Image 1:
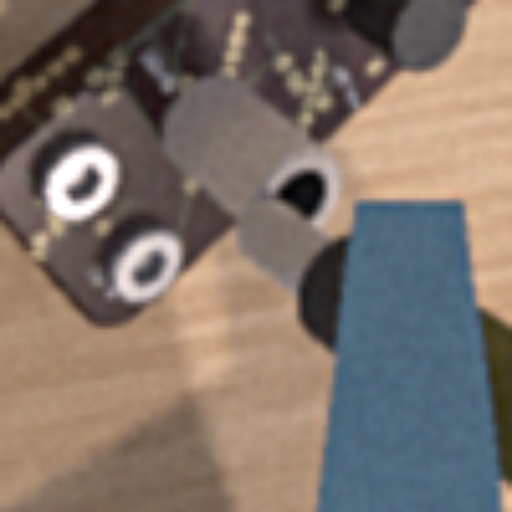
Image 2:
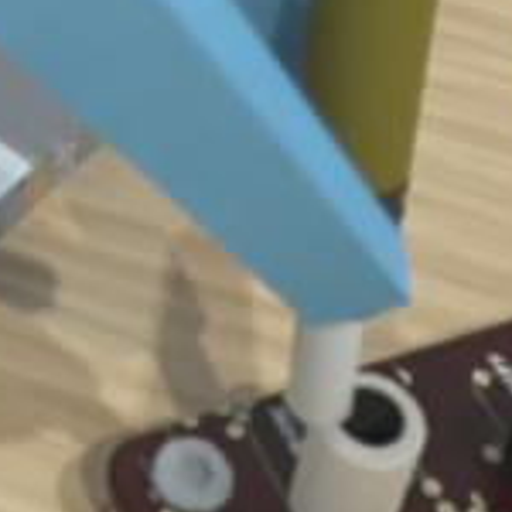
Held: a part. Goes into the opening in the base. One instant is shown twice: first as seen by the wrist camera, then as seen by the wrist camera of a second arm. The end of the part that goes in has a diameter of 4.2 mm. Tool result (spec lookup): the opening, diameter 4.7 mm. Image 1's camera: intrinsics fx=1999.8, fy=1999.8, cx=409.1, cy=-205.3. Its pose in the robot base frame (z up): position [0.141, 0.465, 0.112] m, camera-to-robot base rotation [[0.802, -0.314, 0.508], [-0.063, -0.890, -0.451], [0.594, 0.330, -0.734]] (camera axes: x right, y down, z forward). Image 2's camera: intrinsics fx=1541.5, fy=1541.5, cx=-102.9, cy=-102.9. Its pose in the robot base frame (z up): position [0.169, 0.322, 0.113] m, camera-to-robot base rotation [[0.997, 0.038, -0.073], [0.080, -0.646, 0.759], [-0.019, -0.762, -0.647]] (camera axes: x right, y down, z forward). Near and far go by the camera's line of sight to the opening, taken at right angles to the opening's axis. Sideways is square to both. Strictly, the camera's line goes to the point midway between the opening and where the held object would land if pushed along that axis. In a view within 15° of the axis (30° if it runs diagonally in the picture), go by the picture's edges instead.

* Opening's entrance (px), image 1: [299, 200]
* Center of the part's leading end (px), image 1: [261, 229]
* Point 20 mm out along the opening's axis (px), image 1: [485, 361]
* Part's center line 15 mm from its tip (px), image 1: [383, 315]
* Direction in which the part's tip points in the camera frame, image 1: [-0.54, -0.16, 0.82]
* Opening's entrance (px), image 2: [370, 416]
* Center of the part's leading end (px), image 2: [317, 402]
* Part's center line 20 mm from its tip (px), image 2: [349, 167]
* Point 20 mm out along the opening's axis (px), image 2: [431, 232]
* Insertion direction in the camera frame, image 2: [0.02, 0.76, 0.65]
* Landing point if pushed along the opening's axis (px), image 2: [315, 411]
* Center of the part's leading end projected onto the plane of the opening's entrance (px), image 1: [252, 221]
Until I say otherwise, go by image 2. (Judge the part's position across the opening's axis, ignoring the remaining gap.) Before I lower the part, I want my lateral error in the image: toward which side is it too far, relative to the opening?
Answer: The left.
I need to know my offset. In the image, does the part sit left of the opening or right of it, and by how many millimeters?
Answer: Left of it, 3.4 mm
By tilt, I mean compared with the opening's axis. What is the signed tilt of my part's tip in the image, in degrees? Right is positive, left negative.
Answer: 5.9°
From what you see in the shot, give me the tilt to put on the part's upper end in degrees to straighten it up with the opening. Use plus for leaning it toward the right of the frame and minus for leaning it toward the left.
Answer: 5.9°
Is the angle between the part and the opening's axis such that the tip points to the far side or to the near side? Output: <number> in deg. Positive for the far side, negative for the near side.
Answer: -9.9
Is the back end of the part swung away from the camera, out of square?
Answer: Yes
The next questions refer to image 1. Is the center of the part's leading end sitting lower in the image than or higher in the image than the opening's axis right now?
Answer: Lower
